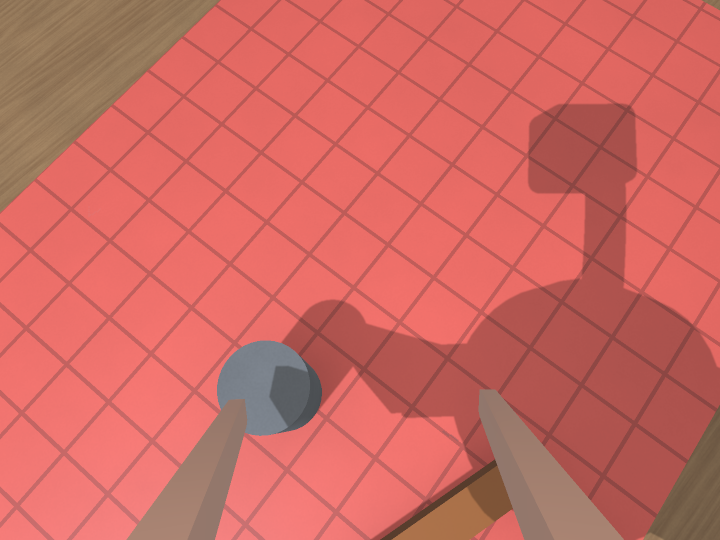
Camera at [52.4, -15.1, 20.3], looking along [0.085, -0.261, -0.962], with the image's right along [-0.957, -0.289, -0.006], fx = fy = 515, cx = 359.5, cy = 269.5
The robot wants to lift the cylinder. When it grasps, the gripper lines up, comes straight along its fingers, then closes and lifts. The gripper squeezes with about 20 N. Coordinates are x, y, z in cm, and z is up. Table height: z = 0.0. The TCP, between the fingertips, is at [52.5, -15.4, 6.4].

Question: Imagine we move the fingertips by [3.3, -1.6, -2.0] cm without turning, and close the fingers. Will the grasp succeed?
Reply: No.

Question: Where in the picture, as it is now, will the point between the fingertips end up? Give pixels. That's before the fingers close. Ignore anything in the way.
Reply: [275, 323]

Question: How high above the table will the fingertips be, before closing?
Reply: 4.4 cm

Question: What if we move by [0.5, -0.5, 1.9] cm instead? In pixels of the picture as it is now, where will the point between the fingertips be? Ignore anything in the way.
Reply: [347, 373]

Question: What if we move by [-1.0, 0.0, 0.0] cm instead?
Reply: [397, 415]

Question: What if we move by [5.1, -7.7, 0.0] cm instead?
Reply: [275, 107]

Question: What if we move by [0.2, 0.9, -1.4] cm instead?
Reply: [348, 434]
